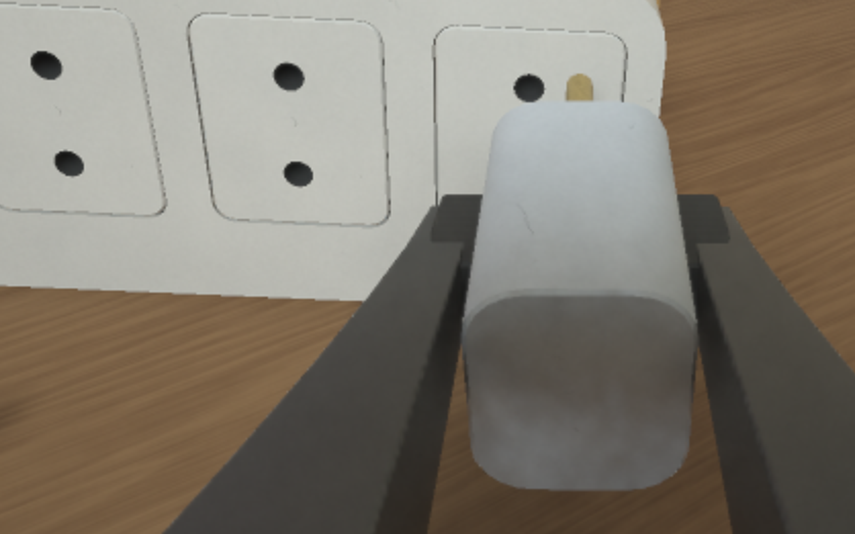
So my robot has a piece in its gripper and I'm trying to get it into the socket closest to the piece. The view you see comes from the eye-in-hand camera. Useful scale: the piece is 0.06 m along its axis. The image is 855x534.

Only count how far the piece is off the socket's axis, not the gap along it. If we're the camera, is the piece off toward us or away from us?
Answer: toward us
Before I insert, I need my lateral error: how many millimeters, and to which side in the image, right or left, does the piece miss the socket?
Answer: 9 mm, right
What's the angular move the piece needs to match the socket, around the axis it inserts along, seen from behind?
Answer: 3 degrees clockwise
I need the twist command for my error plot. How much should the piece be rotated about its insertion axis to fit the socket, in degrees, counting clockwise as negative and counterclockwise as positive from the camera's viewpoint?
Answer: -3°
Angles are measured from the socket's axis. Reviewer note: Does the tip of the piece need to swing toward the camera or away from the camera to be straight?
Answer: The tip needs to swing 4° away from the camera.
